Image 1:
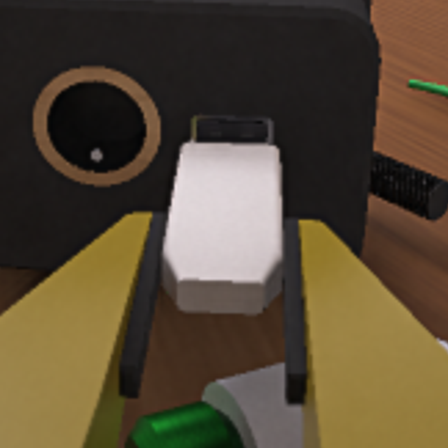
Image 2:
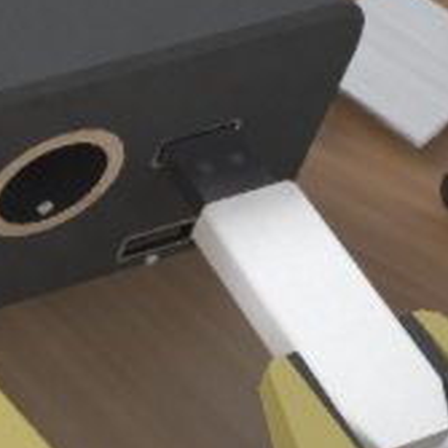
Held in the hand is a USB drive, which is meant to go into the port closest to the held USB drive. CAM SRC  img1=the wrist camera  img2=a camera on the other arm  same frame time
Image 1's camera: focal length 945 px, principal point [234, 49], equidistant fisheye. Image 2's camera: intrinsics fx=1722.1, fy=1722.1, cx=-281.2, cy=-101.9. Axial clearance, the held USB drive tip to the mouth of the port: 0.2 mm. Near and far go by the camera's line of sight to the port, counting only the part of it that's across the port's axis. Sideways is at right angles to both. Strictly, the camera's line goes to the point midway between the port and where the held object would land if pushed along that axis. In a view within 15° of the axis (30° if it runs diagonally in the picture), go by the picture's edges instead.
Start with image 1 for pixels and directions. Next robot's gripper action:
It's lined up and straight, so guide it straight in.
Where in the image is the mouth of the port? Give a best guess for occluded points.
[232, 133]
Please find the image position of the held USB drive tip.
[232, 133]
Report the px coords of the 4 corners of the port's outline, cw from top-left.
[196, 118], [268, 121], [267, 147], [196, 145]
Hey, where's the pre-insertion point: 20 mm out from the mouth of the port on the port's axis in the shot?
[227, 184]
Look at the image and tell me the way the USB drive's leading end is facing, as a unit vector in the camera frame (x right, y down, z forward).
[0.03, -0.32, 0.95]
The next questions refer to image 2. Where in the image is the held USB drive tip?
[196, 143]
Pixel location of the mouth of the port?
[195, 143]
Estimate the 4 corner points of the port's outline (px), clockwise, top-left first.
[163, 142], [236, 122], [227, 143], [155, 164]
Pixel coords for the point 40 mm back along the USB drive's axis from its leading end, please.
[357, 370]
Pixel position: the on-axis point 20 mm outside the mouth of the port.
[271, 250]
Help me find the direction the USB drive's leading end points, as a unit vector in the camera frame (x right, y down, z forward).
[-0.35, -0.66, 0.66]
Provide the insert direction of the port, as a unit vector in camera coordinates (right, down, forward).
[-0.35, -0.66, 0.67]
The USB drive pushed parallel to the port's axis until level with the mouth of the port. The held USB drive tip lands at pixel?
[196, 142]
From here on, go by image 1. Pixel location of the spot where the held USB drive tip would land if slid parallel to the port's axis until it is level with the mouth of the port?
[232, 132]
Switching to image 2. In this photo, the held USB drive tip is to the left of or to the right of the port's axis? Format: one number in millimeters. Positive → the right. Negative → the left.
0
